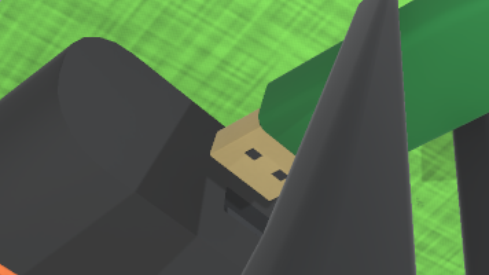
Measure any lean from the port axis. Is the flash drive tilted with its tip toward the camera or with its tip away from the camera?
It's tilted 11° with its tip away from the camera.
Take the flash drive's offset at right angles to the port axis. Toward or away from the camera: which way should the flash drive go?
Away from the camera
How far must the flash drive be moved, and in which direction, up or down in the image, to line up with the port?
7.3 mm down
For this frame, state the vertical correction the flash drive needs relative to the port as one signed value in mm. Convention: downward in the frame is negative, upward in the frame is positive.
-7.3 mm
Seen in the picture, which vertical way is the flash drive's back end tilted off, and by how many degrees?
Down, 5°
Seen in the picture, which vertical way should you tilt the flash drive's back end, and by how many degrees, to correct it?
Up, 5°
